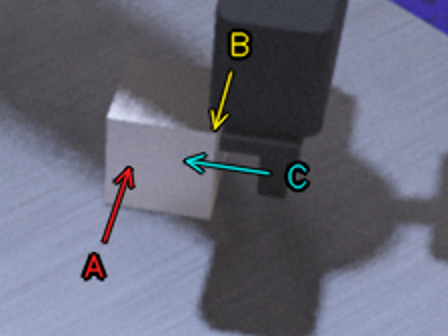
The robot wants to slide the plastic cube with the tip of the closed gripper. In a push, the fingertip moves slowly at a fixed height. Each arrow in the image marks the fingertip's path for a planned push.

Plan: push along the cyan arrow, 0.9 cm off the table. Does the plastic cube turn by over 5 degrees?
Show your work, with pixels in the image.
The push goes from (269, 173) to (187, 161).
In the image, it goes mostly left.
The center of mass is at (169, 137). Projected to the push's height, it's at (168, 158).
The push's line passes through the center of mass.
Pushing left, through the center of mass, slides it with almost no turn.
Answer: No.
